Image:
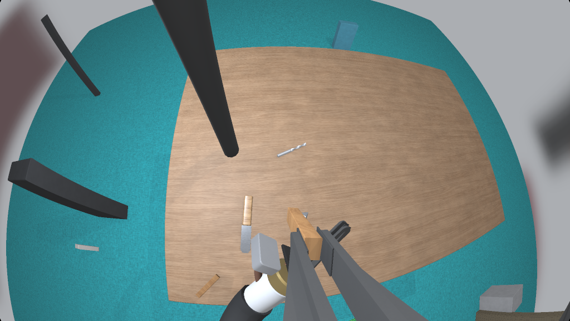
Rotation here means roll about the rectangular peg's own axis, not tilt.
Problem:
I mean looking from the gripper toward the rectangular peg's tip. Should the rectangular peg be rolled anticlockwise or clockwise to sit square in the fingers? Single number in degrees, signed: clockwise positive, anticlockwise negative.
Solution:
-7
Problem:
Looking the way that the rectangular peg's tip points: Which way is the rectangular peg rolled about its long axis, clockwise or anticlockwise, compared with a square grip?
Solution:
clockwise
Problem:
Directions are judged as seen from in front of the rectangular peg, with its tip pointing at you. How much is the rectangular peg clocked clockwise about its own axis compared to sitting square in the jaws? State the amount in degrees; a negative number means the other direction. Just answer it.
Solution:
-7
